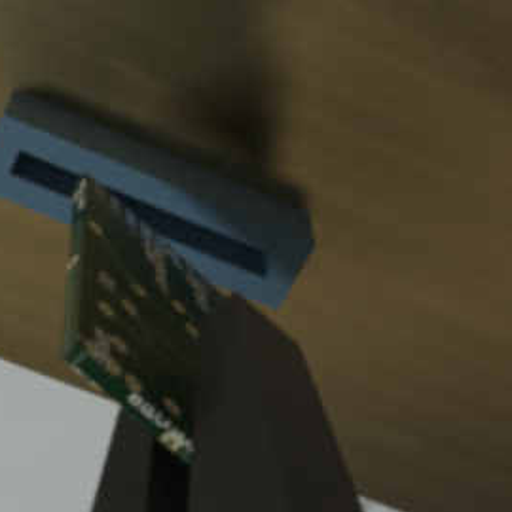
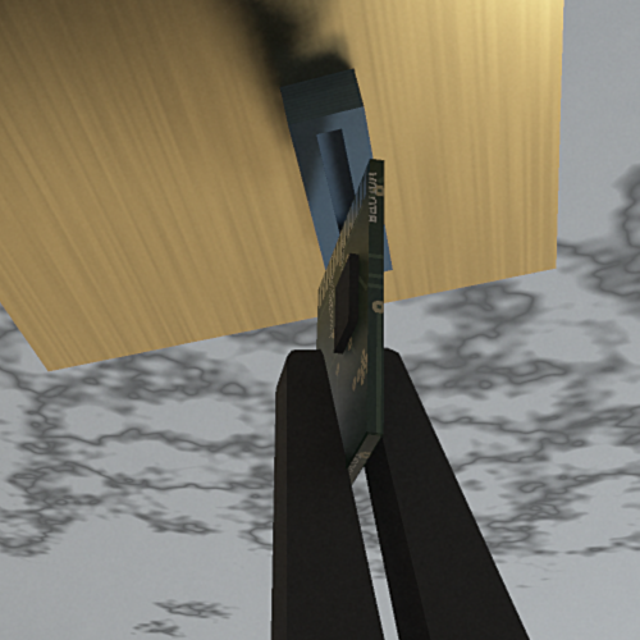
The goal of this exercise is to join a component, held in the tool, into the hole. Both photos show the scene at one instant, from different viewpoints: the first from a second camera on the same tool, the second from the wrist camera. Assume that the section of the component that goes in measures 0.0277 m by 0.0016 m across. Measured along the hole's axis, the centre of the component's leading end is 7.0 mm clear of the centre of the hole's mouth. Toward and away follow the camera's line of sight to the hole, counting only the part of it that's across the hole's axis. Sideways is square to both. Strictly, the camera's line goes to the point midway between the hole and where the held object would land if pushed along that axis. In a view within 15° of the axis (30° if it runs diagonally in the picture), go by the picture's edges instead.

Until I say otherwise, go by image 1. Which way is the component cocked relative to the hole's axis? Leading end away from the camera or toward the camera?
Away
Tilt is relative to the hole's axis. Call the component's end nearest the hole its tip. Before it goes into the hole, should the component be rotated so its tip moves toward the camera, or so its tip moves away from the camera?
It should be rotated so its tip moves toward the camera.
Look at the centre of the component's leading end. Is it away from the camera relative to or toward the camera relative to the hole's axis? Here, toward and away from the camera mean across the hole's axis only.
Away
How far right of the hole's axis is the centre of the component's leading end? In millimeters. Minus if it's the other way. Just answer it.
+4.3
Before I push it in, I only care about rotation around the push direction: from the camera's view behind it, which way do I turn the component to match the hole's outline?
Counterclockwise
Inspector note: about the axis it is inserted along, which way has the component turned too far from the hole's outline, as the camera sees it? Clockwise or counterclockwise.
clockwise
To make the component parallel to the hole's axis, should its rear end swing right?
No
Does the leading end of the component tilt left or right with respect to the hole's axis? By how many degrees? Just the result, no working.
Left, 4.8°
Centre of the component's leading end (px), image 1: [184, 269]
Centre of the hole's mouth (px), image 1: [145, 216]
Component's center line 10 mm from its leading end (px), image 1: [192, 317]
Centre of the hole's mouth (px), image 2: [344, 203]
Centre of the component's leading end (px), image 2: [348, 228]
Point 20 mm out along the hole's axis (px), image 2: [376, 338]
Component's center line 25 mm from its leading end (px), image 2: [344, 416]
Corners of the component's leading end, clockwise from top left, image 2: [369, 157], [384, 158], [330, 289], [318, 287]
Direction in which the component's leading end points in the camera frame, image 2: [0.16, -0.84, 0.52]
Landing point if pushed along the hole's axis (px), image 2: [338, 183]
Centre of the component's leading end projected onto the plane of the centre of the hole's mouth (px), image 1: [186, 230]
